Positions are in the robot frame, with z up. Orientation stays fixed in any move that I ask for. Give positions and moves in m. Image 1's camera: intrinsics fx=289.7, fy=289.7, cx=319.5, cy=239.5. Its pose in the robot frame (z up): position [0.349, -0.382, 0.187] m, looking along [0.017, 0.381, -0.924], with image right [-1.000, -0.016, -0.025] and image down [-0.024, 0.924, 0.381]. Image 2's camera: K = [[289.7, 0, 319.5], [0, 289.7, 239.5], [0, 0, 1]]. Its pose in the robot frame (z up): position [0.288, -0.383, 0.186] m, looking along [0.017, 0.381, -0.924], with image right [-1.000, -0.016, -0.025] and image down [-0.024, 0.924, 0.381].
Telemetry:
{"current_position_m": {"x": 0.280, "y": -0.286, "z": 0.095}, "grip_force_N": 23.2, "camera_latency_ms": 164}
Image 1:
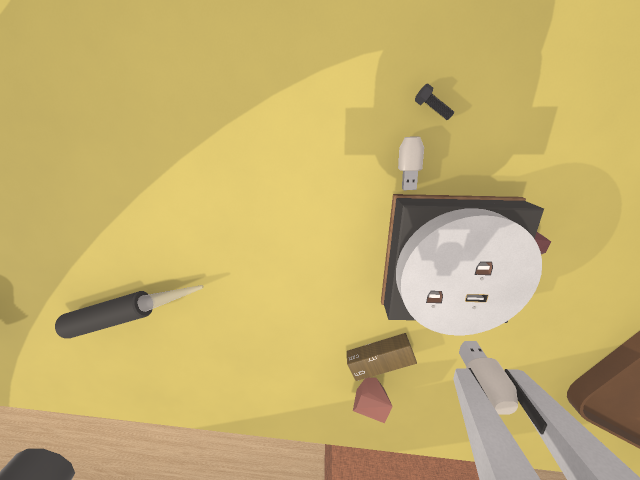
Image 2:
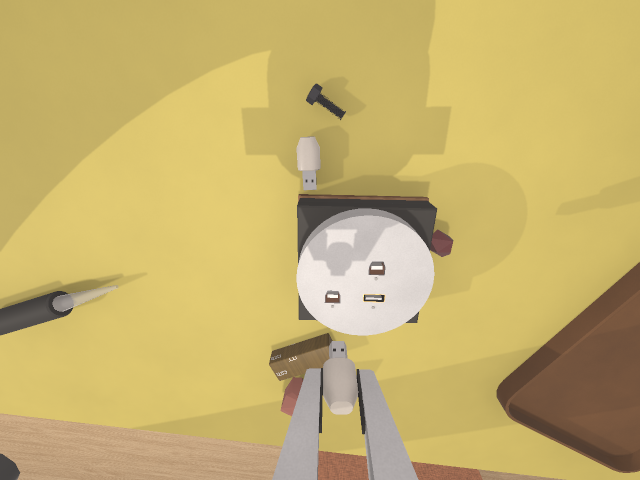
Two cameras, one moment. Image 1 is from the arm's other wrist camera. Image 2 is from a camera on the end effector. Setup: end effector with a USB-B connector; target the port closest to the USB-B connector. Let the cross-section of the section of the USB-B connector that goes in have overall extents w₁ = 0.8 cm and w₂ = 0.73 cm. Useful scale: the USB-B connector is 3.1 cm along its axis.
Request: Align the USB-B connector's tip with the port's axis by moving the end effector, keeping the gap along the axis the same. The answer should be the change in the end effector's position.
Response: {"x": 0.002, "y": 0.000, "z": 0.000}
